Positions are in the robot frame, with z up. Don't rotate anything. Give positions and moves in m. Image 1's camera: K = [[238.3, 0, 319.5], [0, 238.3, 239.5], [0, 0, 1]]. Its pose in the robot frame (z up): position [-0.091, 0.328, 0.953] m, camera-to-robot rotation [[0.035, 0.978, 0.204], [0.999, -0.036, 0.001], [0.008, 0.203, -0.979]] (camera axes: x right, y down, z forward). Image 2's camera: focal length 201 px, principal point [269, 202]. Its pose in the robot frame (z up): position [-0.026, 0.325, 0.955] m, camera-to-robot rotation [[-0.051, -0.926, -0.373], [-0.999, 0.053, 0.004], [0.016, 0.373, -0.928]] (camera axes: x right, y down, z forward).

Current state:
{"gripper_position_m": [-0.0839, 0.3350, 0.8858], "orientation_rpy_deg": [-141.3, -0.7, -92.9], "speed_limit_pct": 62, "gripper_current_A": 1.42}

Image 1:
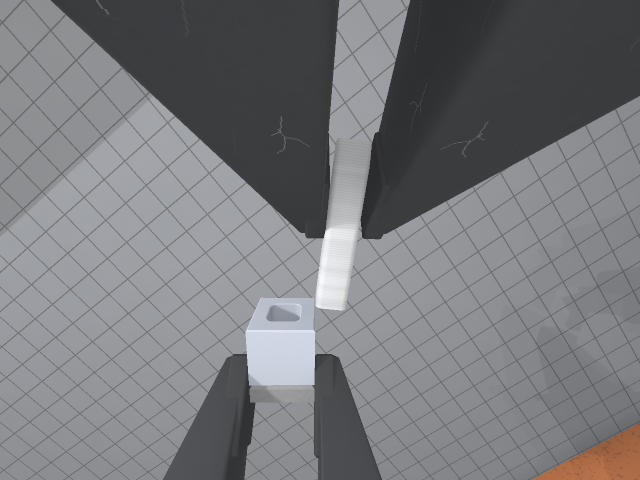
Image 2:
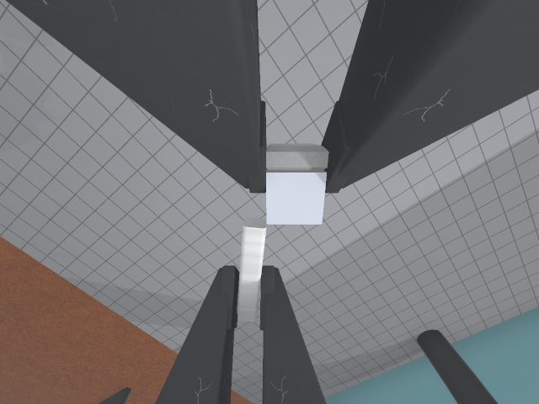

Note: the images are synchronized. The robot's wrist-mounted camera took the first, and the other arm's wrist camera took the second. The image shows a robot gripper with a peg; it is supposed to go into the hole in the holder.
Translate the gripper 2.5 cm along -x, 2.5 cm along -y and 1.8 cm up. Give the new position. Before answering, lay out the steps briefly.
Now at [-0.0839, 0.3350, 0.8858]
Move by [-0.0250, -0.0250, 0.0180]
x: -0.0839 - 0.0250 = -0.1089
y: 0.3350 - 0.0250 = 0.3100
z: 0.8858 + 0.0180 = 0.9038
Answer: [-0.1089, 0.3100, 0.9038]

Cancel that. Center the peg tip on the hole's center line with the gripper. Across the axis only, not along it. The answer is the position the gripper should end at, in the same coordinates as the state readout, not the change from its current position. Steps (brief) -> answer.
Now at [-0.0839, 0.3350, 0.8858]
Move by [-0.0007, -0.0129, 0.0003]
x: -0.0839 - 0.0007 = -0.0846
y: 0.3350 - 0.0129 = 0.3221
z: 0.8858 + 0.0003 = 0.8861
Answer: [-0.0846, 0.3221, 0.8861]

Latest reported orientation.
[-141.3, -0.7, -92.9]
